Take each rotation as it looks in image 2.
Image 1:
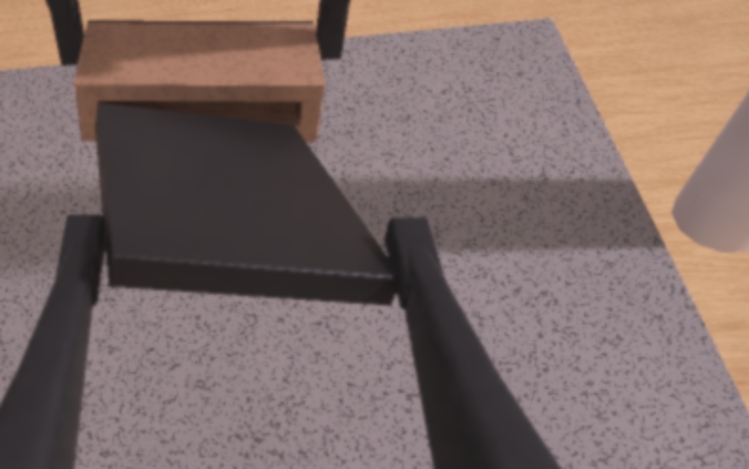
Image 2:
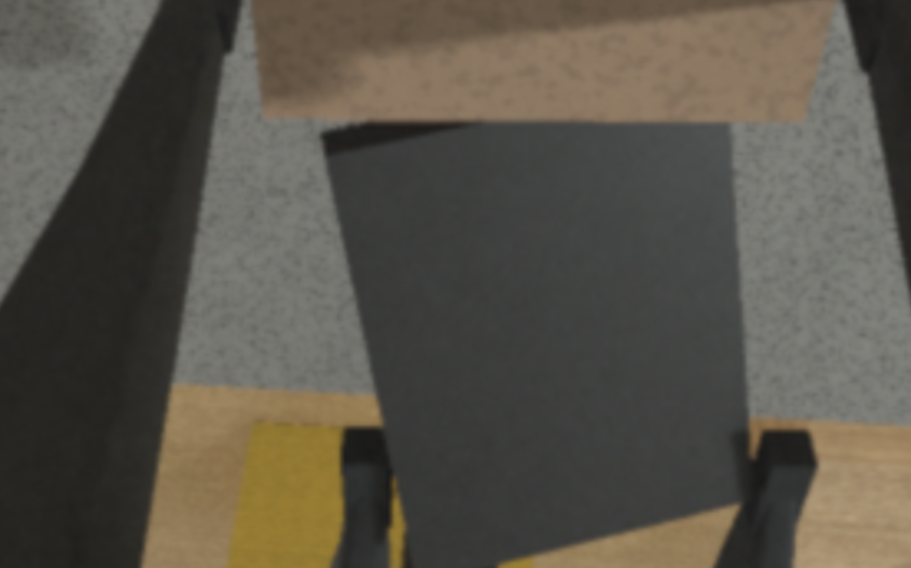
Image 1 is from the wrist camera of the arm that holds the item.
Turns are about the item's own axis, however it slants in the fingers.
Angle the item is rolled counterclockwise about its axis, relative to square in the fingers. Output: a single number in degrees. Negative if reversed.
10
